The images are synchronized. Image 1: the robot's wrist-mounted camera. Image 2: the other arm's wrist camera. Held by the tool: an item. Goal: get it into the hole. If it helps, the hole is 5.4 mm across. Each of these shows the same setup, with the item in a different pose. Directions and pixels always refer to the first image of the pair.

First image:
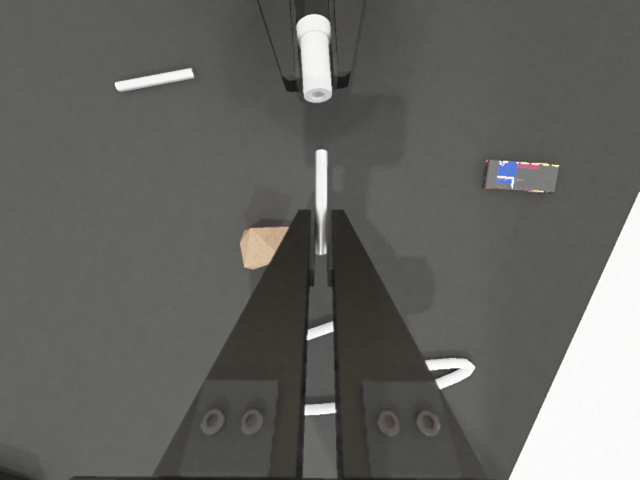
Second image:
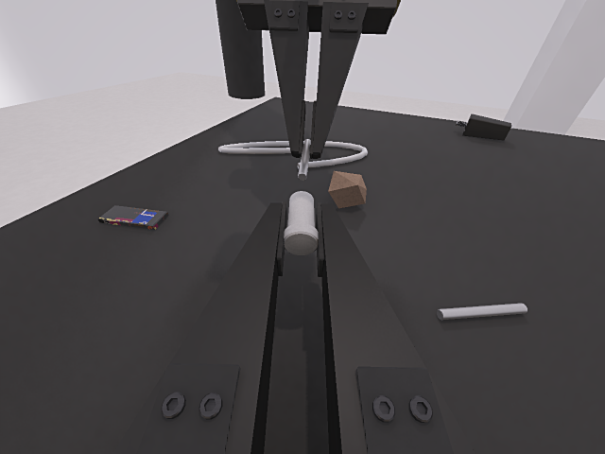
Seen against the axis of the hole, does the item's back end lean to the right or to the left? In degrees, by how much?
4.3 deg left
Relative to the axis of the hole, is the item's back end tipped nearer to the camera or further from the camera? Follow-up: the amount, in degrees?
1.7 deg further
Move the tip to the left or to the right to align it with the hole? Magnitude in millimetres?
0 mm
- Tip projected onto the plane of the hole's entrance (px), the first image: (317, 97)

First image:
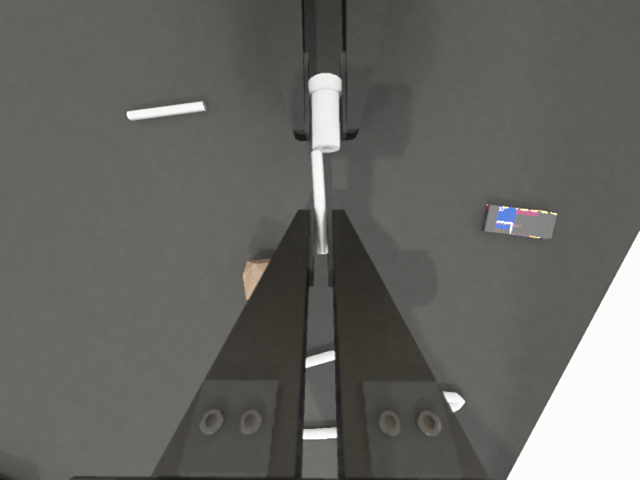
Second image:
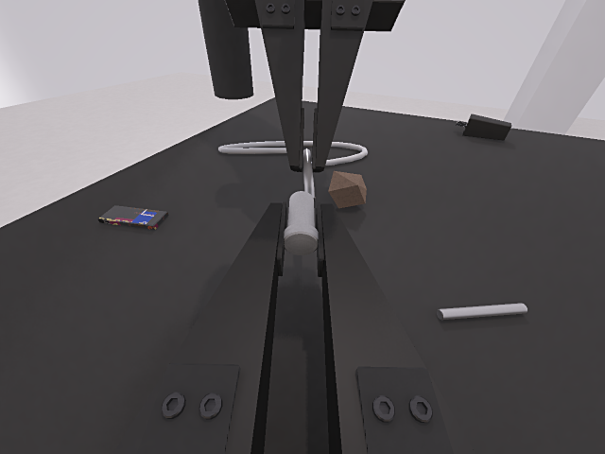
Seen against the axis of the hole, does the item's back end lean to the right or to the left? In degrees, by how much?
2.3 deg right
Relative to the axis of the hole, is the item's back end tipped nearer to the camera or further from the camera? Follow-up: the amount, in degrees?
1.6 deg nearer
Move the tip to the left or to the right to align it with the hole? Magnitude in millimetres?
4 mm right
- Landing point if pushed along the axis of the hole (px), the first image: (316, 149)

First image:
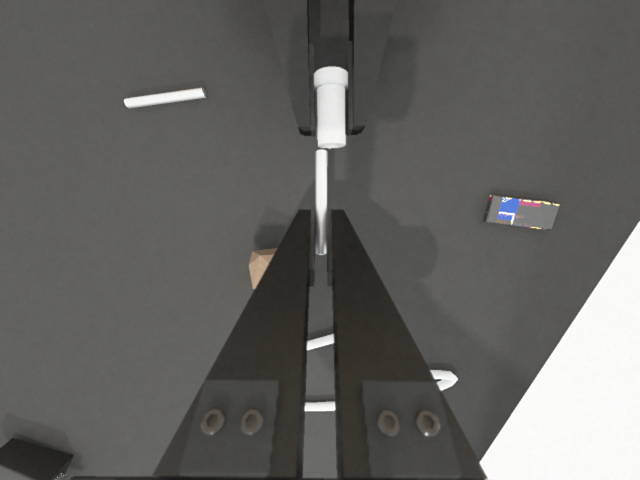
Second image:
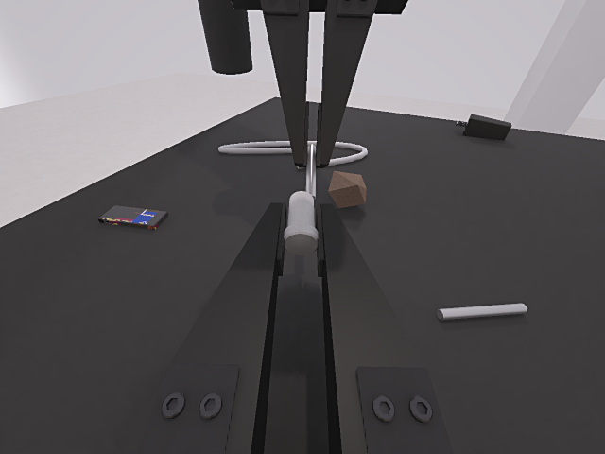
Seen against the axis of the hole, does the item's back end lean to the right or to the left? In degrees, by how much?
1.3 deg left
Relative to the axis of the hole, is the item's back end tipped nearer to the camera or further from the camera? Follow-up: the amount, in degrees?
4.9 deg nearer
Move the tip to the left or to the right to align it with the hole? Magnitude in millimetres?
5 mm right
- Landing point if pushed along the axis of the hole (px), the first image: (321, 145)

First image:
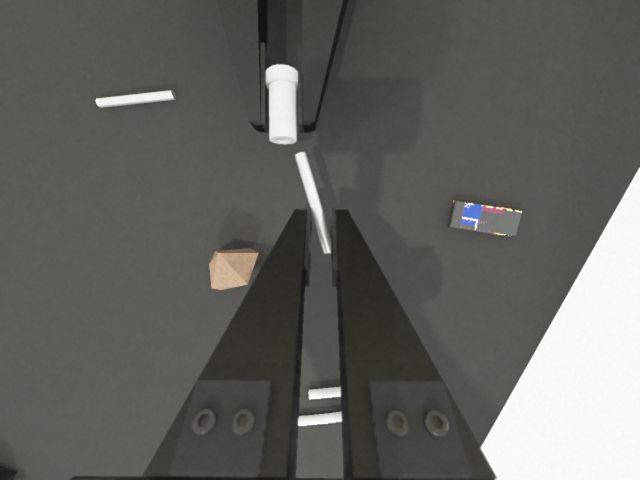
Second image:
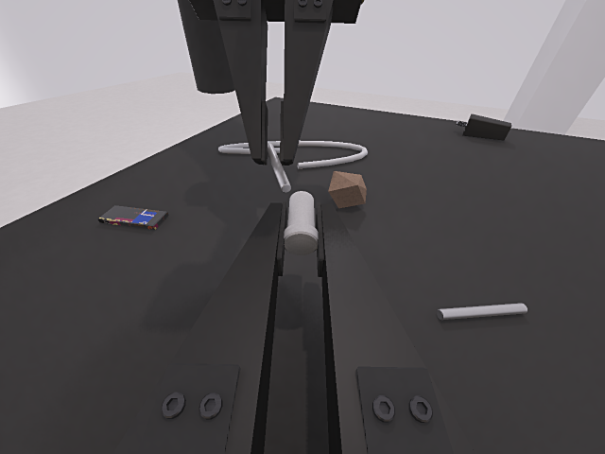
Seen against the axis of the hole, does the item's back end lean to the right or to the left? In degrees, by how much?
16.8 deg right
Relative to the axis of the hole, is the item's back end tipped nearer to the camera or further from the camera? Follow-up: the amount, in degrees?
2.0 deg nearer
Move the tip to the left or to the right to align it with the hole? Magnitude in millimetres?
8 mm left
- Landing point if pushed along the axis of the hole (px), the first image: (300, 138)

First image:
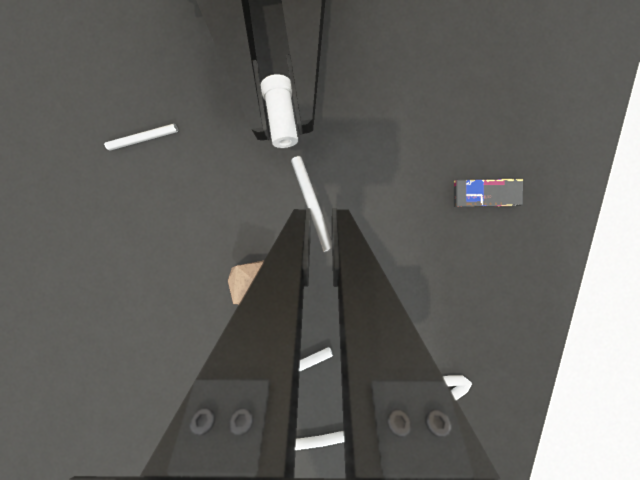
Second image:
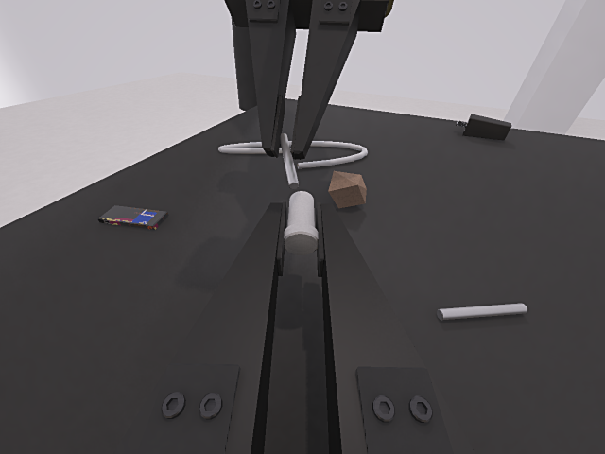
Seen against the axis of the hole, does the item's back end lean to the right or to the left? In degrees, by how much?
10.1 deg right
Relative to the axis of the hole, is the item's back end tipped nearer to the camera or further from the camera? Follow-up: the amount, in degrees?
7.8 deg nearer
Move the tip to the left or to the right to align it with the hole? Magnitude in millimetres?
4 mm left
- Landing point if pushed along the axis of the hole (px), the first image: (293, 139)

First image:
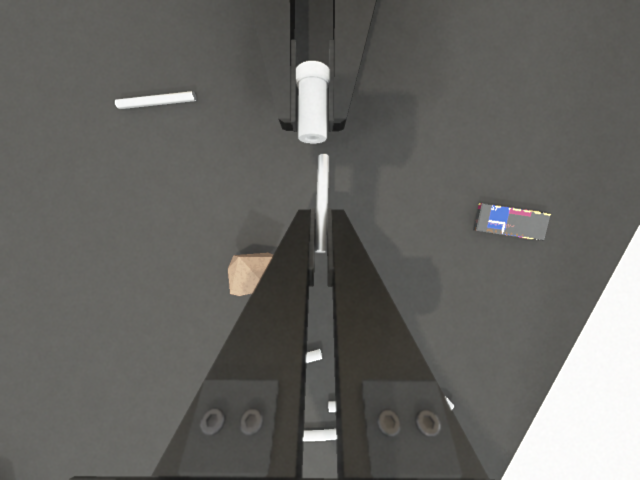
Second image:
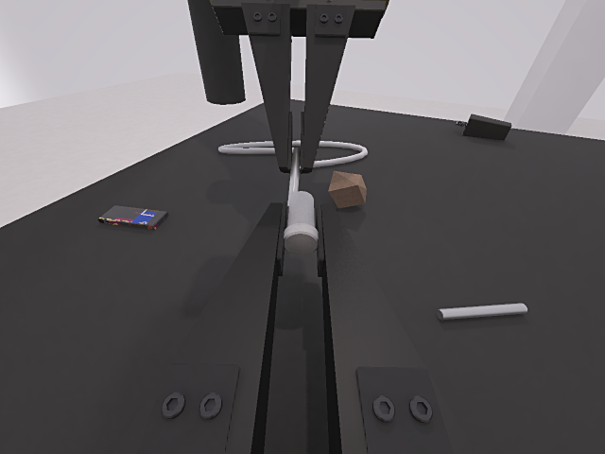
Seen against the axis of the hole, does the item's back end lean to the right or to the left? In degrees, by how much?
1.9 deg left
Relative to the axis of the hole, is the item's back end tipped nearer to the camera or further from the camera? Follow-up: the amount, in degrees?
12.9 deg nearer
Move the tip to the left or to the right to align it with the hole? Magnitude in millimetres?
5 mm left
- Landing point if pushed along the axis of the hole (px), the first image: (323, 145)
